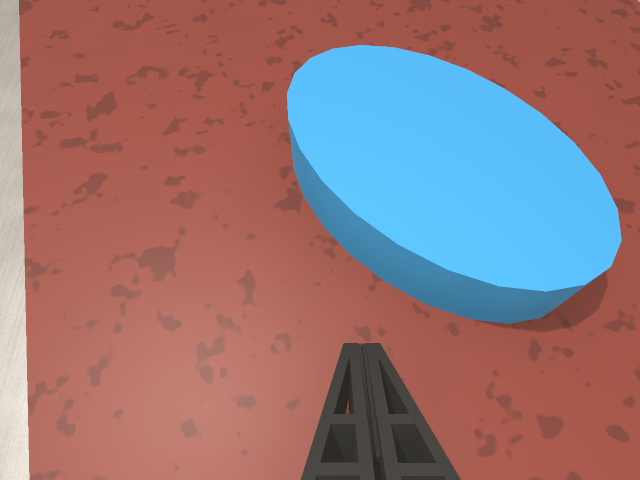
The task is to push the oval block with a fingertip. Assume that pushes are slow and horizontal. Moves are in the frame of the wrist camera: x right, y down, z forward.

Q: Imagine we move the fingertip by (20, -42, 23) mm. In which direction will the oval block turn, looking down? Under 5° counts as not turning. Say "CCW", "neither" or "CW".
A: neither

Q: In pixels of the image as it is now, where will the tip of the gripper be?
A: (410, 225)

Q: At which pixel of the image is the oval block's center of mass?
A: (428, 171)

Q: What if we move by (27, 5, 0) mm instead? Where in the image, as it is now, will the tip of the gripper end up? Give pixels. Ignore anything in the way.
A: (452, 380)

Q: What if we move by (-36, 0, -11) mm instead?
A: (231, 374)
